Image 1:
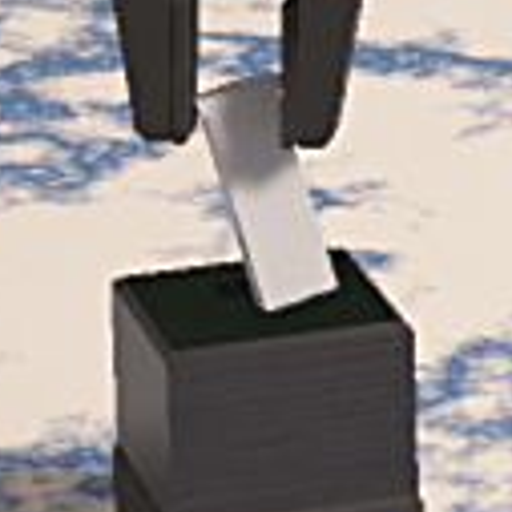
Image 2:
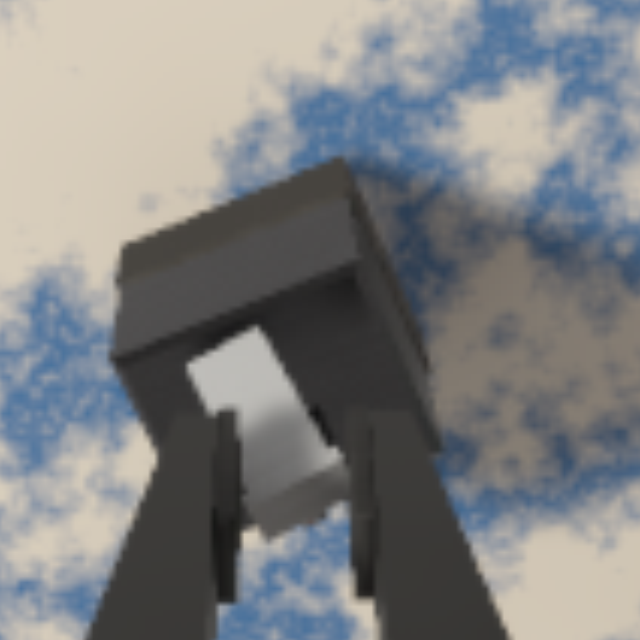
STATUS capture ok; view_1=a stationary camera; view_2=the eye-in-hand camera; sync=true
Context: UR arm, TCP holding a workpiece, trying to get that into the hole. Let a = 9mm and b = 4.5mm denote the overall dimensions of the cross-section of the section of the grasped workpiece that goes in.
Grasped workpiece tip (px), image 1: [297, 297]
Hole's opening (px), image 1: [255, 285]
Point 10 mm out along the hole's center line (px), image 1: [252, 208]
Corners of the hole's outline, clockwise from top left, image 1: [210, 282], [287, 272], [299, 288], [222, 298]
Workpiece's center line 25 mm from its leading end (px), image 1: [236, 96]
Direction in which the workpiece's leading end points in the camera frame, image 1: [0.29, 0.95, 0.05]
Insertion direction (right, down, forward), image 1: [0.04, 0.97, 0.25]
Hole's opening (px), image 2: [288, 440]
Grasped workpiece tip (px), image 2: [228, 359]
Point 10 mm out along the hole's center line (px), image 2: [290, 482]
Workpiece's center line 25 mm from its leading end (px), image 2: [299, 492]
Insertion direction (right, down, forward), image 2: [-0.02, -0.33, 0.94]
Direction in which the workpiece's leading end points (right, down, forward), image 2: [-0.30, -0.45, 0.84]
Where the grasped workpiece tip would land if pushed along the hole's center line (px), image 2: [228, 345]
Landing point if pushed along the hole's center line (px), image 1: [298, 326]
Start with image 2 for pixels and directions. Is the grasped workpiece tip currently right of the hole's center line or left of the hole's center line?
Left
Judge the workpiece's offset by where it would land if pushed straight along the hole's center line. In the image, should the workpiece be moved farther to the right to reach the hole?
Yes
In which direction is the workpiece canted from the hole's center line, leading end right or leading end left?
Left
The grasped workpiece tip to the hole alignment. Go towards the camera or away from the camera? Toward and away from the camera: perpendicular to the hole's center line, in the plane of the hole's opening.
Away
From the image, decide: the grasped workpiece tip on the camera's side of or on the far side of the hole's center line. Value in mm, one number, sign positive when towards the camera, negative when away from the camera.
12.0
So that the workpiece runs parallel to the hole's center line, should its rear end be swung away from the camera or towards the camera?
Towards
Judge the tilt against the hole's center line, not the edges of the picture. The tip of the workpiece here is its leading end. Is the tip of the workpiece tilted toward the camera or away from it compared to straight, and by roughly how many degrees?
Toward the camera, 9°
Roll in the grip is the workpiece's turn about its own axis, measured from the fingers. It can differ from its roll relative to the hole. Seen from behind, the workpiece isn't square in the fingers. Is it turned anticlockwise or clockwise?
anticlockwise
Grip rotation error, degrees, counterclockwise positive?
+21°
